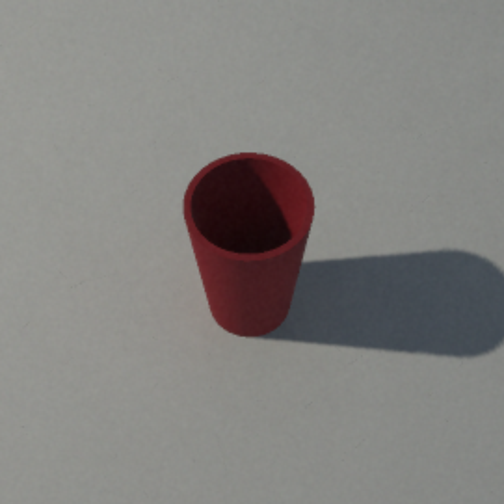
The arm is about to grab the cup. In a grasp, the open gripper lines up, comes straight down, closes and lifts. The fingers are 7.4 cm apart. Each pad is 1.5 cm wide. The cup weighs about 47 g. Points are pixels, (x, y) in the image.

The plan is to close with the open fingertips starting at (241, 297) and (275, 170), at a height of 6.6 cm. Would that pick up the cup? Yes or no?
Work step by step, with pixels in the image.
Way in: clear.
The fingers overlap it by 2.2 cm from their tips.
Width at the pads: 5.9 cm
Once gripped, the pads press on it head-on.
Weight: about 47 g
Center of mass: (249, 257), 0.5 cm horizontally from the middle of where it's gripped
The pads can hold that.
Answer: Yes
